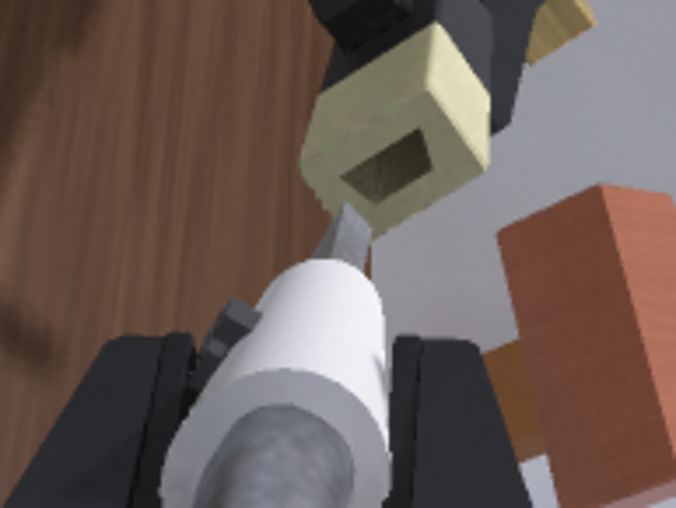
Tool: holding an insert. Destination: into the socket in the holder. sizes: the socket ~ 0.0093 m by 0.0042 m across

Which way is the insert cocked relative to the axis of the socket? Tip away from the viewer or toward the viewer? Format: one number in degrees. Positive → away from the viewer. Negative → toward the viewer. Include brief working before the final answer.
If it were straight, the insert would be seen about 30° from end-on
It's seen about 24° from end-on
Its back end leans 30 - 24 = 6° toward the viewer, so its tip points away from the viewer
Final answer: +6

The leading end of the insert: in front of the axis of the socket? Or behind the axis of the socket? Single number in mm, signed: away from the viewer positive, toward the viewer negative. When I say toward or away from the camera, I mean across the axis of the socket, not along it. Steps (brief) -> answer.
Tip at (339, 246), socket at (391, 169)
Gap along the axis ≈ 10.2 mm
Pushed straight in, it lands at (351, 190)
Its miss has a component of 27.4 px away from the viewer
Scale that way ≈ 9.94 px/mm
Offset = 27.4 / 9.94 = 2.8 mm
Final answer: +2.8

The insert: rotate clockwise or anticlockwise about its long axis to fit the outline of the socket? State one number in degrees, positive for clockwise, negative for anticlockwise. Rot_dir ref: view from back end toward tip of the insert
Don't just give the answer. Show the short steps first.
Across its tip, its midline runs from (322, 236) to (355, 256)
Matched to the socket, that would run from (328, 231) to (349, 262)
So it's rolled about 25° anticlockwise
Final answer: +25
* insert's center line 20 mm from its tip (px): (309, 359)
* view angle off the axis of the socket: 27 degrees
